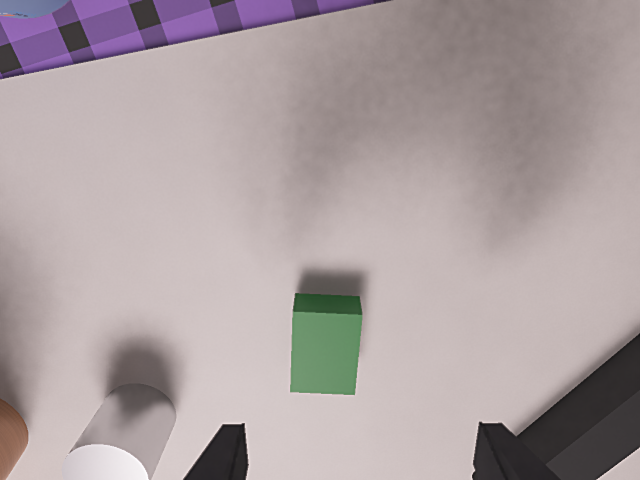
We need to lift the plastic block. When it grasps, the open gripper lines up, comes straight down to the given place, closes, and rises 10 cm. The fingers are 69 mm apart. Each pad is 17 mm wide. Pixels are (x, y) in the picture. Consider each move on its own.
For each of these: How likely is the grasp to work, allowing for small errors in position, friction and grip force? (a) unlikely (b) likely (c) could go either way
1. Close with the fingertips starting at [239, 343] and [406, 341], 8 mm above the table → b
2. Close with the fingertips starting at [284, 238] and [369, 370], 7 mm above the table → c
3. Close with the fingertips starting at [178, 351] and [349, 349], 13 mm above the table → a
